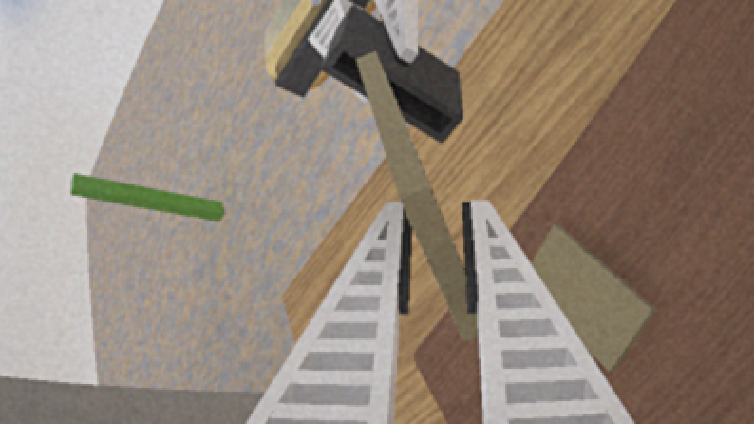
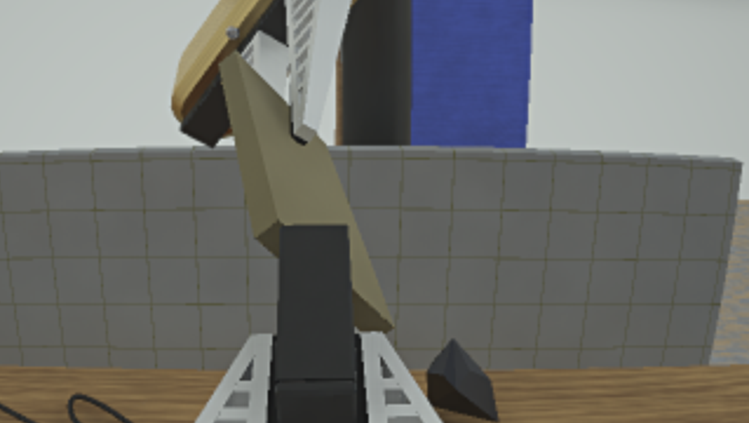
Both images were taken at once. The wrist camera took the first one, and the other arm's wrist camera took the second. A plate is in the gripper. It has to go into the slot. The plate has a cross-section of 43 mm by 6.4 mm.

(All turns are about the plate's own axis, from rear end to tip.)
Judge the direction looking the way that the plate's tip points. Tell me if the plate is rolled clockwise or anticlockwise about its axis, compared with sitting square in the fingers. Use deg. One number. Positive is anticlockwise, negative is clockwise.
17.8
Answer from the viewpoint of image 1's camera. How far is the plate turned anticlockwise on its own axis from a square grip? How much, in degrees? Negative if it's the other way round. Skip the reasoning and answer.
17.8
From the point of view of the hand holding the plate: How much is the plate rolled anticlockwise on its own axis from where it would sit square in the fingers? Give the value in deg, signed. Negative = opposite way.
17.8
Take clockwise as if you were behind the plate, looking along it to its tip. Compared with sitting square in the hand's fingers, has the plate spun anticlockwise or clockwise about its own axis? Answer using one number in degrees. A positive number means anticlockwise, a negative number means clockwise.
17.8
